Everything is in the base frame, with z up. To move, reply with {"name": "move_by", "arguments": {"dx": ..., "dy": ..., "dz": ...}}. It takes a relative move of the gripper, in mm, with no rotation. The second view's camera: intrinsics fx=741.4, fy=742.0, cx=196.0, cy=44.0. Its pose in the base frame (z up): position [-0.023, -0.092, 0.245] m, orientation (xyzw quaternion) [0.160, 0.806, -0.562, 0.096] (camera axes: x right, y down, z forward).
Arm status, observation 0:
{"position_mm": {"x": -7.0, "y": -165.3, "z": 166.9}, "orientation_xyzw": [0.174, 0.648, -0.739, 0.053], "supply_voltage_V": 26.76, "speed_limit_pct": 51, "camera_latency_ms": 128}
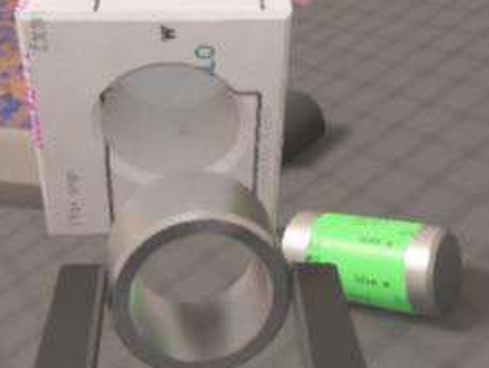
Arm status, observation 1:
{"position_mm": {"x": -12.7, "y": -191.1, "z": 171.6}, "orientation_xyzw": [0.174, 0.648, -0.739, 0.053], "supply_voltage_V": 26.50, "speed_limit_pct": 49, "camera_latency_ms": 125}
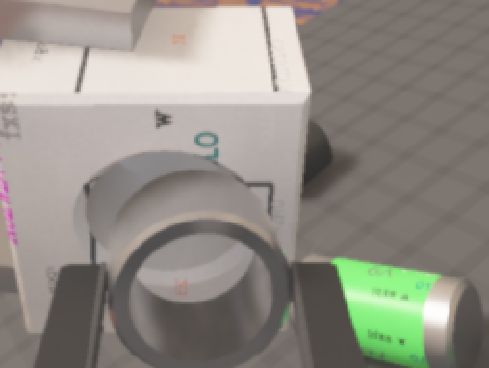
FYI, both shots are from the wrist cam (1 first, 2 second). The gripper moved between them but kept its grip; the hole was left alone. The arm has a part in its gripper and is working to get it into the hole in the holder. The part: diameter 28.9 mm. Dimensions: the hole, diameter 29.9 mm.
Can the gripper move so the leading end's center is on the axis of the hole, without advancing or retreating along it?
{"name": "move_by", "arguments": {"dx": 4.2, "dy": -0.6, "dz": 1.6}}
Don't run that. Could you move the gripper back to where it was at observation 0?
{"name": "move_by", "arguments": {"dx": 5.7, "dy": 25.8, "dz": -4.7}}
